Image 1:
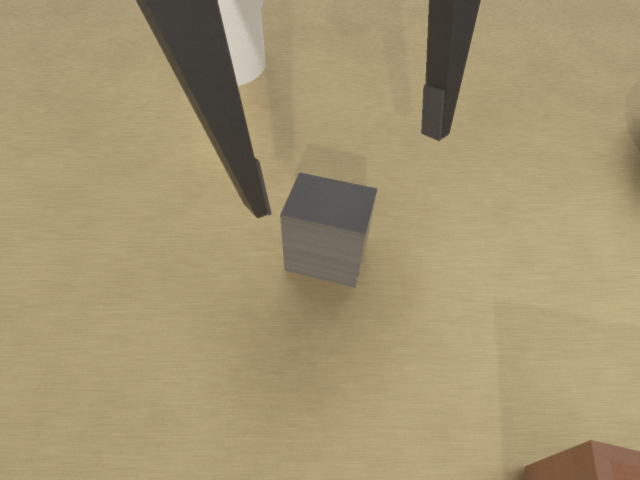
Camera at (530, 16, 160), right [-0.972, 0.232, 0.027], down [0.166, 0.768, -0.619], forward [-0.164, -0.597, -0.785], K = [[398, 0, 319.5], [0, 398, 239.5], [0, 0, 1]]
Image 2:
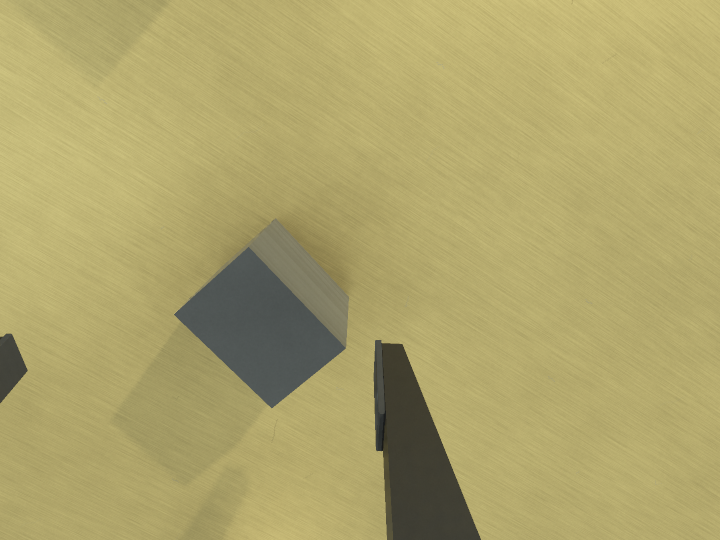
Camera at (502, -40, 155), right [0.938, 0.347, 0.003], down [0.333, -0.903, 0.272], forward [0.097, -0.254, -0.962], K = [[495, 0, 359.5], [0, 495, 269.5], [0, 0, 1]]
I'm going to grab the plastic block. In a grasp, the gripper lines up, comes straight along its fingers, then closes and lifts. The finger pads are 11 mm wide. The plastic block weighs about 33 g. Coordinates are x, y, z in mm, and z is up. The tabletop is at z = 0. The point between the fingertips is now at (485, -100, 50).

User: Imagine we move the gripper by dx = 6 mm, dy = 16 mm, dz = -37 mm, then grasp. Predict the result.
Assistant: It's held firmly, and lifts cleanly.

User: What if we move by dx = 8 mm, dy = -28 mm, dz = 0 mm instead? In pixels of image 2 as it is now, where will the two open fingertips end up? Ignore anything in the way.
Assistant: (33, 459) and (364, 464)

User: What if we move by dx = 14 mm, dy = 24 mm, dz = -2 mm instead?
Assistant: (106, 275) and (469, 282)
